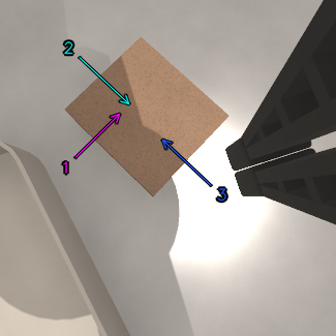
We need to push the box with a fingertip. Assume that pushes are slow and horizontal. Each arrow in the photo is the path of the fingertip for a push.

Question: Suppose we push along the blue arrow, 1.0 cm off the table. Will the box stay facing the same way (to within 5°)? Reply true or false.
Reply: true
